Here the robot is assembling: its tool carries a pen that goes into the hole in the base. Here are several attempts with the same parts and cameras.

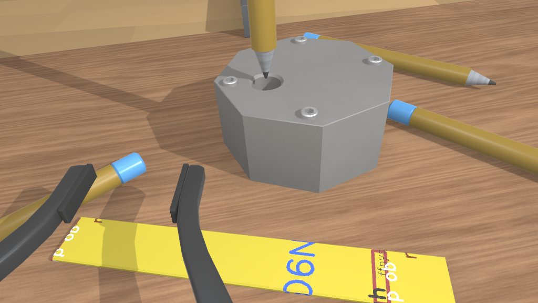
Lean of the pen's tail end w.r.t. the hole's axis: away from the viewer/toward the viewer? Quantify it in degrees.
0.0°

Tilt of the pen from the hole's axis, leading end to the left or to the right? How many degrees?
0.0°

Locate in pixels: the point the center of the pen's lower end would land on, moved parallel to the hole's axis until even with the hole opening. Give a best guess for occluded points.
(266, 81)

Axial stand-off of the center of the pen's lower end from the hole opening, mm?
1.6 mm

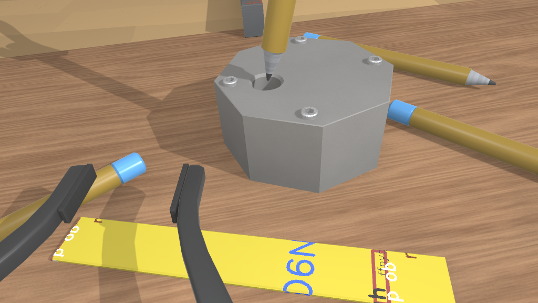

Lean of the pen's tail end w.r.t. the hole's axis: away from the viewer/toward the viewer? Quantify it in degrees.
2.8° away

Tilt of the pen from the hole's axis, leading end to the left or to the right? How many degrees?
12.5° left

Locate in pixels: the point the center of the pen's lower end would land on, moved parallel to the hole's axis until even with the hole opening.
(268, 83)

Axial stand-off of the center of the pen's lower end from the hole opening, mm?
1.4 mm

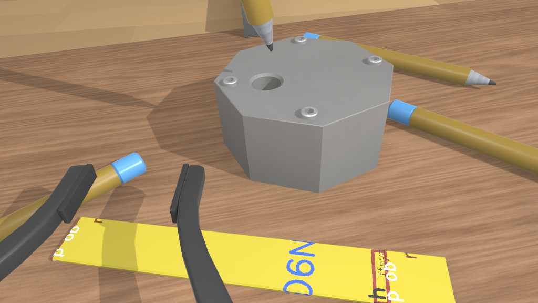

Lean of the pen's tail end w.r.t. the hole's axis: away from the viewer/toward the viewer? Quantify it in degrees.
5.6° toward

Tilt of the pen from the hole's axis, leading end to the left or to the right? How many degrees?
13.4° right

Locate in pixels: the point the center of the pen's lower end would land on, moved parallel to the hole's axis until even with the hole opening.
(272, 81)

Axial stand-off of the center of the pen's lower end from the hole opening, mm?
14.8 mm

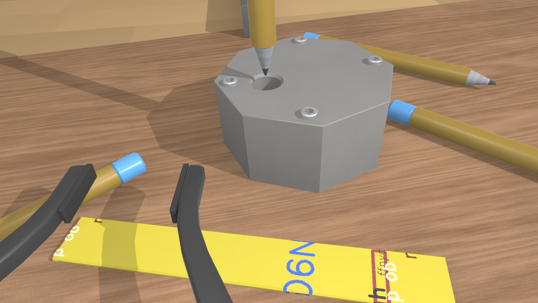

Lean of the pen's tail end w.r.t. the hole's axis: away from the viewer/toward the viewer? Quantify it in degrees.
0.0°

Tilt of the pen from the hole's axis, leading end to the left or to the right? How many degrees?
0.0°

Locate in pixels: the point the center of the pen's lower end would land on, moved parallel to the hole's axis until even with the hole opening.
(266, 80)

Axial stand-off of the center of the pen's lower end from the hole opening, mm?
3.1 mm

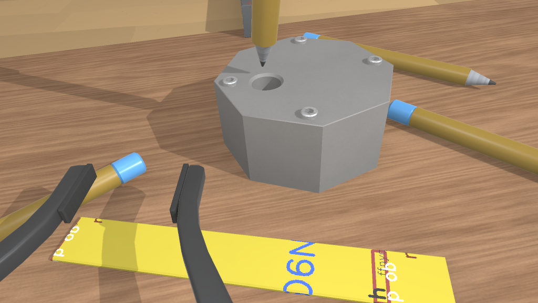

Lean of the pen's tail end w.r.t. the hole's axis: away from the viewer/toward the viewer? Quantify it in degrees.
15.7° toward

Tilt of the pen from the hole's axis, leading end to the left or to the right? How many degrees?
5.5° left

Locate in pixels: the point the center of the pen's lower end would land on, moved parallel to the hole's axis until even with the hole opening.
(263, 75)

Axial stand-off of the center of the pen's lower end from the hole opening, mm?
5.1 mm

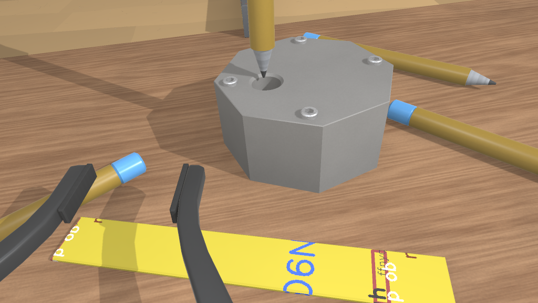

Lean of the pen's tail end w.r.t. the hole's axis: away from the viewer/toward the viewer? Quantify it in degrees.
0.9° away

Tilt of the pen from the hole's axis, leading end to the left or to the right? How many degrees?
1.4° left

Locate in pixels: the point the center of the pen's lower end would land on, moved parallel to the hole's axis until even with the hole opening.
(263, 77)

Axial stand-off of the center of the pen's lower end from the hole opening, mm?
0.2 mm

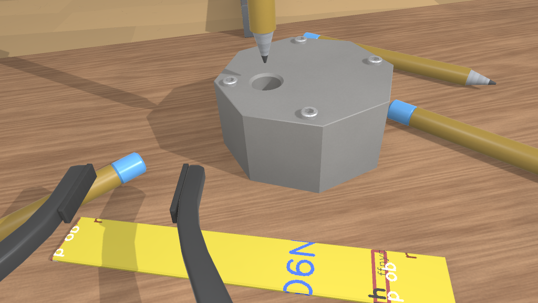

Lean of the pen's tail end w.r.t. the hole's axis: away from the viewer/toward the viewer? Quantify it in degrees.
0.3° away

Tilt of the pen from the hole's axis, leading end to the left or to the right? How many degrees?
0.2° left

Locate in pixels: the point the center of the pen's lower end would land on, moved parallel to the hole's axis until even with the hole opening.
(266, 81)

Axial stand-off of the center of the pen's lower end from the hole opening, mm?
9.3 mm

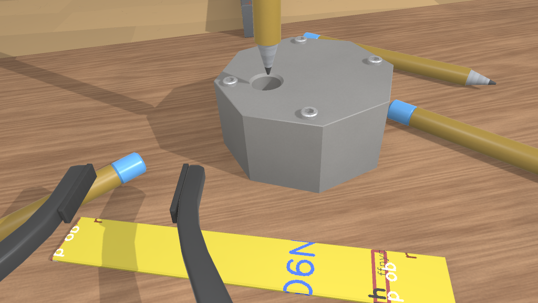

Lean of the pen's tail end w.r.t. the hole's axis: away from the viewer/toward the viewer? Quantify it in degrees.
0.3° away

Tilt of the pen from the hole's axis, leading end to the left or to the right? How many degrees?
1.9° left

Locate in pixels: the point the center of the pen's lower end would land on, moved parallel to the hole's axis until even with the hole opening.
(269, 87)

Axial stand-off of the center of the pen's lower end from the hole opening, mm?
6.7 mm
